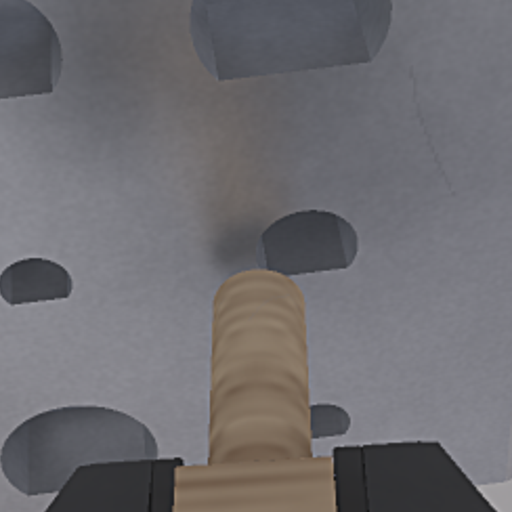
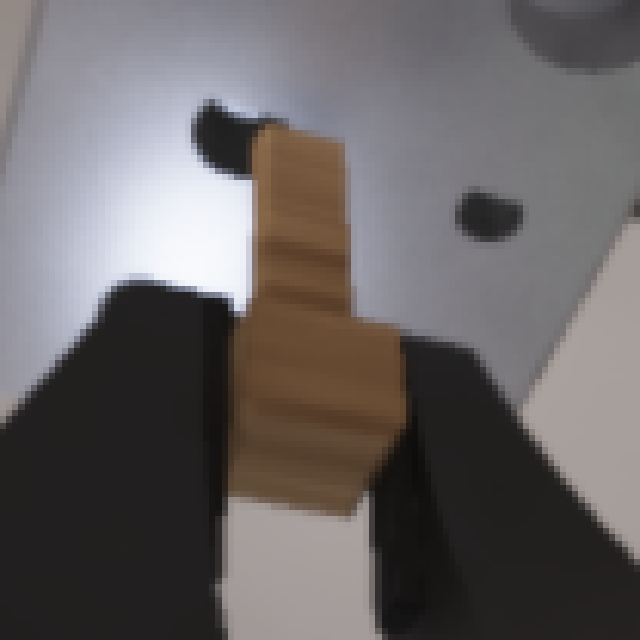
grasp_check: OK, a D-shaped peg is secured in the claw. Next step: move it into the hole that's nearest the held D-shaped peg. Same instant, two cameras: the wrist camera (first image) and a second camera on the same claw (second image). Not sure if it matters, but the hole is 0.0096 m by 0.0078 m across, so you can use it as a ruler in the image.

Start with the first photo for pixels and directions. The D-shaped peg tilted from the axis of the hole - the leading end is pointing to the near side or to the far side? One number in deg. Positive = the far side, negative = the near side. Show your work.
If it were straight, the D-shaped peg would be seen about 45° from end-on
It's seen about 40° from end-on
Its rear end leans 45 - 40 = 5° to the near side, so its leading end points to the far side
Answer: 5

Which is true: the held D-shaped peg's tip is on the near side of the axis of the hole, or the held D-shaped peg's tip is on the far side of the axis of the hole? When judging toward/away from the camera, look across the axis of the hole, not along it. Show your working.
The first photo: leading end at (258, 305), hole at (307, 249)
The second photo: leading end at (299, 152), hole at (241, 136)
Let g be the gap along the axis, d the offset away from the first photo's camera, and s the offset to the right in the first photo
s ≈ -5.3 mm
In the first photo it looks 4.1 mm out along the axis: 0.68 g + 0.73 d + 0.02 s = 4.1
In the second photo it looks 0.5 mm out along the axis: 0.53 g - 0.84 d - 0.06 s = 0.5
Solving: g = 3.8 mm, d = 2.2 mm
Answer: far side

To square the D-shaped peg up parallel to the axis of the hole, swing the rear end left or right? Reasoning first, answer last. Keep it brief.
Leading end at (258, 305)
20 mm back along its center line: (260, 464)
If it were straight, that would be at (286, 476)
The difference has a component of 23.0 px left
At about 12.34 px/mm, that's 23.0 / 12.34 = 1.9 mm
Its rear end leans asin(1.9 / 20) = 5° that way, so its leading end points right
Answer: right

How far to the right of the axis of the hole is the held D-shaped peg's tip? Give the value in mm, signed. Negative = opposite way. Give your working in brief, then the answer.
Leading end at (258, 305), hole at (307, 249)
Gap along the axis ≈ 3.8 mm
Pushed straight in, it lands at (254, 277)
Its miss has a component of 56.7 px left
Scale that way ≈ 10.74 px/mm
Offset = 56.7 / 10.74 = 5.3 mm
Answer: -5.3
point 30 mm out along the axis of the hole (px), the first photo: (360, 509)
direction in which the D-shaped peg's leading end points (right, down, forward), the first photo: [-0.02, -0.63, 0.78]
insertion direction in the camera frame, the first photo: [-0.12, -0.69, 0.72]
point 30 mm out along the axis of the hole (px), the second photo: (204, 345)
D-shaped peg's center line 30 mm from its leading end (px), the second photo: (302, 407)
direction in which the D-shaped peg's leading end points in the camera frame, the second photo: [-0.02, -0.63, 0.78]
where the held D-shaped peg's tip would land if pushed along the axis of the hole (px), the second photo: (301, 130)

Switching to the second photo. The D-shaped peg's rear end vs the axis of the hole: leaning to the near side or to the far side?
far side

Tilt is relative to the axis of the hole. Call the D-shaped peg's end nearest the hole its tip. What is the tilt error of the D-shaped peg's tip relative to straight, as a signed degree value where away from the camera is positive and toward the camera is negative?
-6°
